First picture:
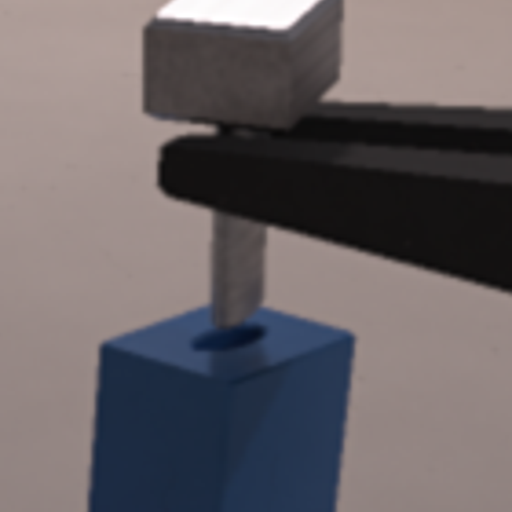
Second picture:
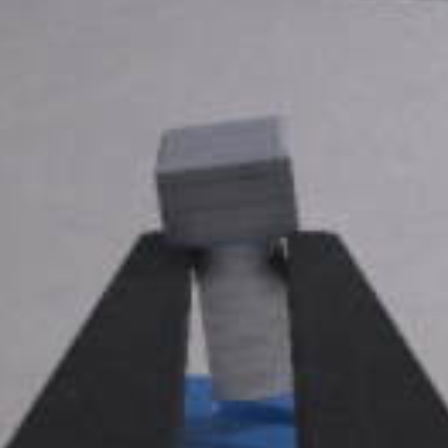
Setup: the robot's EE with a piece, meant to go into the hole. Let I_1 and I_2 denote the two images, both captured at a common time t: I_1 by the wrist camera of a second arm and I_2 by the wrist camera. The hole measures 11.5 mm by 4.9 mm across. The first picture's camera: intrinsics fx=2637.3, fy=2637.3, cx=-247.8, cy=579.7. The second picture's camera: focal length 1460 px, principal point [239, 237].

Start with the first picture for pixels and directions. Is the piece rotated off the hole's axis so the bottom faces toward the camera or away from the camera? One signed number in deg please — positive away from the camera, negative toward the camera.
6
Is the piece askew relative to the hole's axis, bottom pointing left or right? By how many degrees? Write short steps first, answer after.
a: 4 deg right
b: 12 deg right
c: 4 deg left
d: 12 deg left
Bottom at [237, 311]
30 mm back along its center line: [243, 39]
If it were straight, that would be at [264, 31]
The difference has a component of 19.7 px left
At about 9.97 px/mm, that's 19.7 / 9.97 = 2.0 mm
Its tail end leans asin(2.0 / 30) = 4° that way, so its bottom points right
So: a
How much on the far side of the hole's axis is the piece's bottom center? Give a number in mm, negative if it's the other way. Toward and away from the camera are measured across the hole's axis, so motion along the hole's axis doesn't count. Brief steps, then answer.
The first picture: bottom at [237, 311], hole at [229, 337]
The second picture: bottom at [257, 395], hole at [258, 414]
Let g be the gap along the axis, d the offset away from the first picture's camera, and s the offset to the right in the first picture
s ≈ 0.6 mm
In the first picture it looks 2.8 mm out along the axis: 0.95 g + 0.31 d = 2.8
In the second picture it looks -0.1 mm across the axis (right is positive): 0.94 d + 0.33 s = -0.1
Solving: g = 3.1 mm, d = -0.3 mm
So: -0.3
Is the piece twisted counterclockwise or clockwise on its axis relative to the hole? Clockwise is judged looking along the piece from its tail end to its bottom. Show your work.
Across its bottom, its midline runs from [221, 309] to [253, 314]
Matched to the hole, that would run from [223, 307] to [250, 315]
So it's rolled about 15° counterclockwise
So: Counterclockwise
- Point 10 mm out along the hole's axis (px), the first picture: [237, 247]
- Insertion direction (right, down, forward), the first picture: [-0.02, 0.91, 0.41]
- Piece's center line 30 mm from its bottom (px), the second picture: [226, 169]
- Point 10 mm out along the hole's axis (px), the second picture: [258, 343]
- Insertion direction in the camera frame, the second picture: [0.00, 0.93, 0.37]
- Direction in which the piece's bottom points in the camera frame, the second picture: [0.12, 0.93, 0.34]
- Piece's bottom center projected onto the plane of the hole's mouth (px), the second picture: [256, 416]
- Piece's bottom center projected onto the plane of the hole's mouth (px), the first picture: [234, 339]
